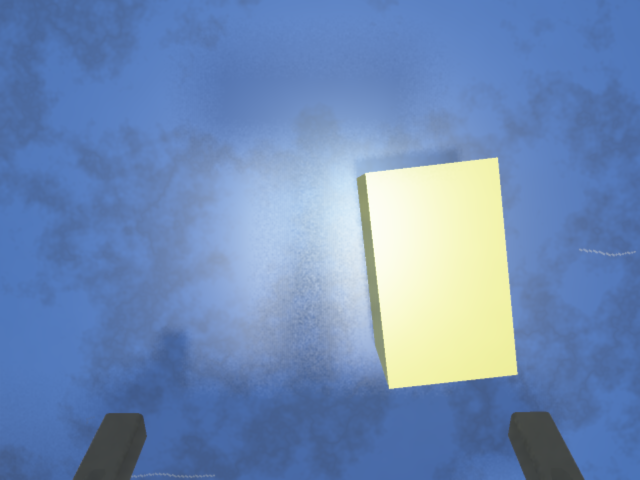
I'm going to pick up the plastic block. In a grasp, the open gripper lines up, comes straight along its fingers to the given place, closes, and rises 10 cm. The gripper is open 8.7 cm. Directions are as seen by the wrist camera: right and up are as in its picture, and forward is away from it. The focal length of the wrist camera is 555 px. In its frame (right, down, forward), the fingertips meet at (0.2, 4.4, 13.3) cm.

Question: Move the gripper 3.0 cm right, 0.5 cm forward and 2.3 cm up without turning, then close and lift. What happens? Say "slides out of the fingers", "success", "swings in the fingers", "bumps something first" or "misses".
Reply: misses

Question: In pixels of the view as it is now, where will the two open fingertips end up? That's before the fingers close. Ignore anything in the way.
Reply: (273, 324) and (625, 323)
